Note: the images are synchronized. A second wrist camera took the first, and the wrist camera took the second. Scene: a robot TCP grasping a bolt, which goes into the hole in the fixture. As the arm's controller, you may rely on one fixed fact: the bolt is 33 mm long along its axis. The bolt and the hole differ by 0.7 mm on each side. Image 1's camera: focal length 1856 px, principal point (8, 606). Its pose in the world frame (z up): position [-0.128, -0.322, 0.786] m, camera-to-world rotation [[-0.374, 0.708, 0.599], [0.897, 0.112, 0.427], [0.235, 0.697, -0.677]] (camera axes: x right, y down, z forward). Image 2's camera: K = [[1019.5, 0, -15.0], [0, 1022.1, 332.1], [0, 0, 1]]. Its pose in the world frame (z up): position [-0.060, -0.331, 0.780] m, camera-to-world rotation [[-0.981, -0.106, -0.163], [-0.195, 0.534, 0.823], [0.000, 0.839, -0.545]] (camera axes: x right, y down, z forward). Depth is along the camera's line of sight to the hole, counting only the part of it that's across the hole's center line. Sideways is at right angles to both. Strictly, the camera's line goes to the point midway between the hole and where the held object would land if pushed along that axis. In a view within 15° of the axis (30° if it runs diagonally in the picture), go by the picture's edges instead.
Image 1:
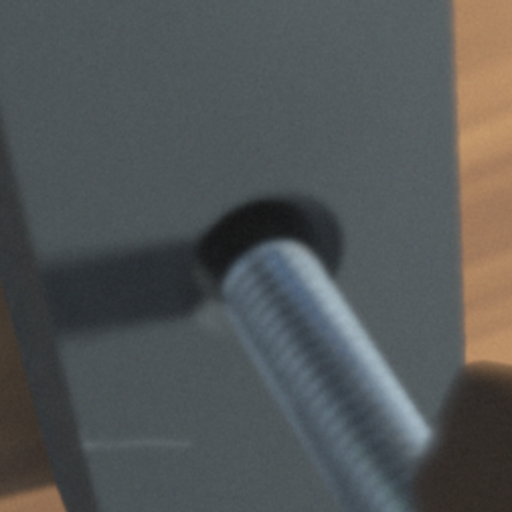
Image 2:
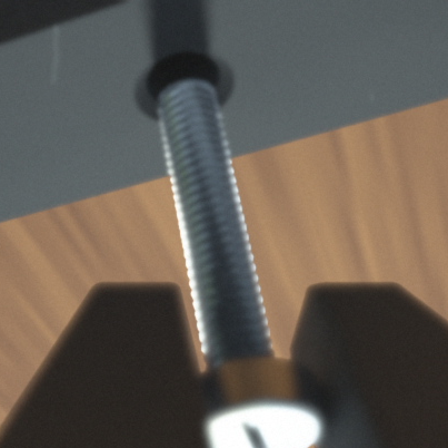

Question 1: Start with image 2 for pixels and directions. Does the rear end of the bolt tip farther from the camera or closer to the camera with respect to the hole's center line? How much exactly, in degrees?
1° farther
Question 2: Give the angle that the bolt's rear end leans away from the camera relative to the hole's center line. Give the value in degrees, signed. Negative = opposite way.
1
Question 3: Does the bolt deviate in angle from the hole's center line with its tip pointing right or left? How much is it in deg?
2° left
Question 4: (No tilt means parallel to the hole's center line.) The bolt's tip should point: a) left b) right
b
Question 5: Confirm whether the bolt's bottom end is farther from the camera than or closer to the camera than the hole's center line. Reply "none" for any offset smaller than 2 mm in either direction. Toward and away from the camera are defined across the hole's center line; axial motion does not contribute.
none
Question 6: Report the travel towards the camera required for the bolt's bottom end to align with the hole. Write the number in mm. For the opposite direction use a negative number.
0
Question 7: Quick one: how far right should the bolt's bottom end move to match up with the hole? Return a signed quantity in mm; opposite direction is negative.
0
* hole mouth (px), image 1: (261, 266)
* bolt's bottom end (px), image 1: (268, 282)
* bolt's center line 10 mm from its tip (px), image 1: (342, 402)
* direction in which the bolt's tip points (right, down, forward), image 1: [-0.24, -0.67, 0.70]
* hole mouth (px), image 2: (184, 88)
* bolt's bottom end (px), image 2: (186, 98)
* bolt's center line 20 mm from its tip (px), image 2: (224, 288)
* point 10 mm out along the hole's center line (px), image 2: (196, 175)
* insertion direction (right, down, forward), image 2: [0.00, -0.84, 0.54]
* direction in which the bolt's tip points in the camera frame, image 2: [-0.04, -0.84, 0.54]
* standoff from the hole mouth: 1 mm
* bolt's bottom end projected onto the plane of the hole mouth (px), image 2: (184, 87)
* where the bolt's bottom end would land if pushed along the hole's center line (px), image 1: (258, 265)
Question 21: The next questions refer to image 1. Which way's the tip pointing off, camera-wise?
Away from the camera.
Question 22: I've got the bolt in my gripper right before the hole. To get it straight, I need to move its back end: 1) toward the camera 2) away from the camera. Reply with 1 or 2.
2
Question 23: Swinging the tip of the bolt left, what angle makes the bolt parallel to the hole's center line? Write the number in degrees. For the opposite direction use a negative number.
-2
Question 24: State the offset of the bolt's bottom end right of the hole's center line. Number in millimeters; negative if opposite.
0
